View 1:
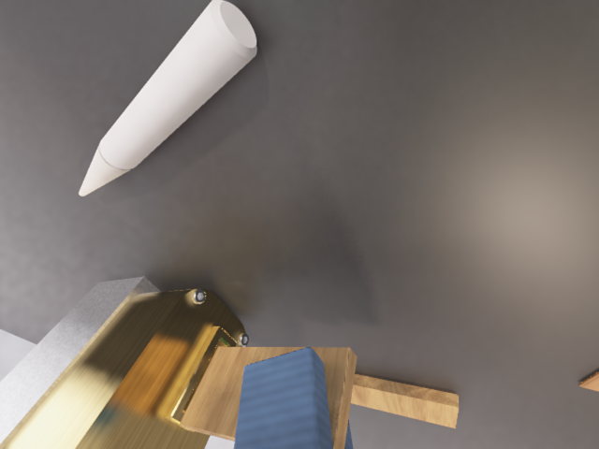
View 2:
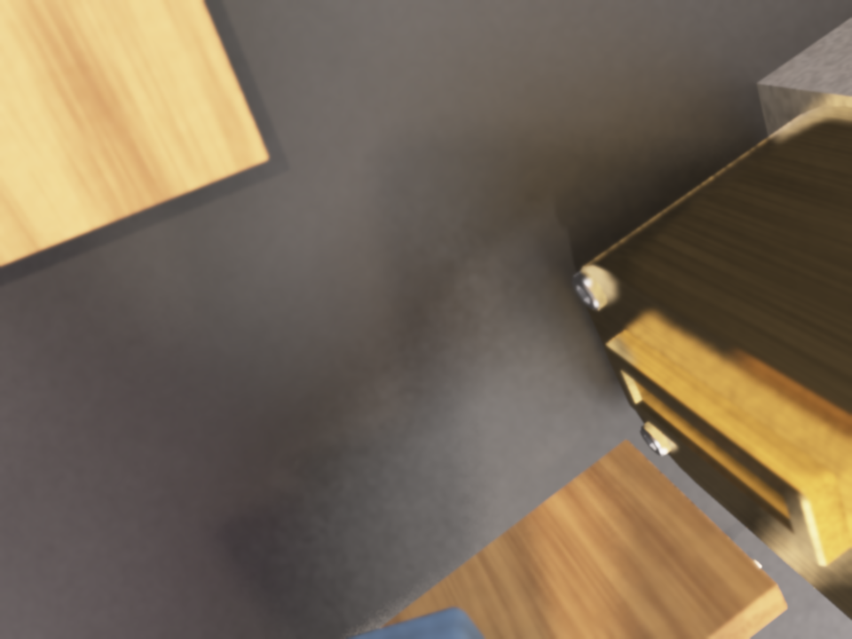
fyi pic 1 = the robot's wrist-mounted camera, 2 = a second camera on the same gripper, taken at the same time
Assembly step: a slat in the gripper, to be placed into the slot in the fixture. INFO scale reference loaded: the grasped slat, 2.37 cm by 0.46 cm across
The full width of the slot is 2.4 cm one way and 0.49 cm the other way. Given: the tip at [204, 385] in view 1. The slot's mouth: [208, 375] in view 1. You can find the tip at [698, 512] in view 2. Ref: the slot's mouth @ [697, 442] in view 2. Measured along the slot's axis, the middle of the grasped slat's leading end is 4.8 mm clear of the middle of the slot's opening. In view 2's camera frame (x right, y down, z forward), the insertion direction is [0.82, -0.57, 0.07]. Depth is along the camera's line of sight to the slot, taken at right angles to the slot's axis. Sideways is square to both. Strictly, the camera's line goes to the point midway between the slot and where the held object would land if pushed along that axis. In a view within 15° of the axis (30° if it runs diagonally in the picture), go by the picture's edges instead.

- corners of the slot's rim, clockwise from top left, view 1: [221, 339], [228, 346], [194, 416], [184, 410]
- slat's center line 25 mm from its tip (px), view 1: [262, 391]
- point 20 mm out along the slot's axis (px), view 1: [251, 382]
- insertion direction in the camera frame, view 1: [-0.84, 0.16, 0.52]
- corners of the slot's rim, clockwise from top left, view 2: [626, 376], [778, 497], [787, 526], [637, 402]
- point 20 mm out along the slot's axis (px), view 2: [551, 549]
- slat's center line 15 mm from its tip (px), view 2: [587, 597]
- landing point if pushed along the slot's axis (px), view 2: [733, 486]
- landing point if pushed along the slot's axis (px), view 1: [195, 383]
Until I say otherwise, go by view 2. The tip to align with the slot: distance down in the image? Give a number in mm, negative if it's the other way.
-5.7
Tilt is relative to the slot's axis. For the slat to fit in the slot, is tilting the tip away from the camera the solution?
Yes
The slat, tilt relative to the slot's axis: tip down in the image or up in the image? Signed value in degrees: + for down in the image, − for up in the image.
-1
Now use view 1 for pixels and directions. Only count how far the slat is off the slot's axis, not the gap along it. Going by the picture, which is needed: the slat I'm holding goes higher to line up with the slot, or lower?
higher
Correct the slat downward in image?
No
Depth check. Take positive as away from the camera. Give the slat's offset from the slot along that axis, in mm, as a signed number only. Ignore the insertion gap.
-4.9
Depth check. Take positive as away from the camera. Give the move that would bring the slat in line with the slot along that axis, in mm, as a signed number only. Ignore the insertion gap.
+4.9
